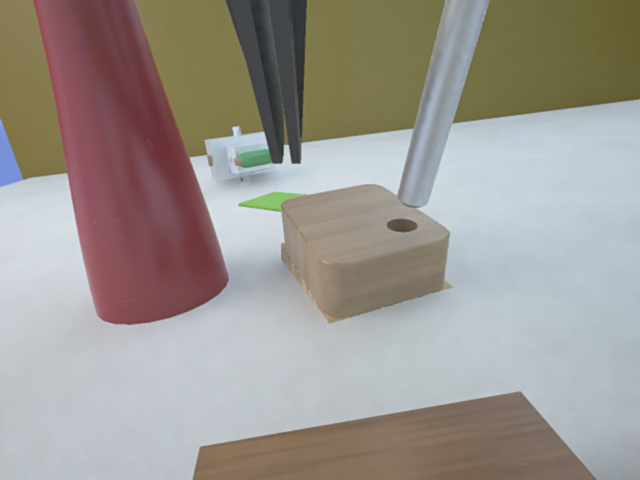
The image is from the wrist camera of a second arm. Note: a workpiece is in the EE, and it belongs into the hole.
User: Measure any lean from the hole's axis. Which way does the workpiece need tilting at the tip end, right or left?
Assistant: Right
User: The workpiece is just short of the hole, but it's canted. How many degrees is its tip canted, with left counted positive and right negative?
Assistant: +10°
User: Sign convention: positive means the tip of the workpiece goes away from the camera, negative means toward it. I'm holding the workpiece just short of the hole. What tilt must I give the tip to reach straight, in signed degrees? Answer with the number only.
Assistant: -3
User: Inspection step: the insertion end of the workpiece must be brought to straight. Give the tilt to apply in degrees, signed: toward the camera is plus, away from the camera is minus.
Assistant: 3°
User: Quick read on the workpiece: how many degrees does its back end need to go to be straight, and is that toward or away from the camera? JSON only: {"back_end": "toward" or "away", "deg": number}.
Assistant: {"back_end": "away", "deg": 3}
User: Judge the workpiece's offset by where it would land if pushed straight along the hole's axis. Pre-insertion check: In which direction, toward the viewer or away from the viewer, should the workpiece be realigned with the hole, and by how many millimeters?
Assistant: Away from the viewer, 3.1 mm
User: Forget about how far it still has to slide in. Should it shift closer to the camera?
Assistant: No
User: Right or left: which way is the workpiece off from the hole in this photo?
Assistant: It's off to the right.
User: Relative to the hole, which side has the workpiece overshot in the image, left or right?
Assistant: Right
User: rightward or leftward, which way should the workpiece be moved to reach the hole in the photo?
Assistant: leftward
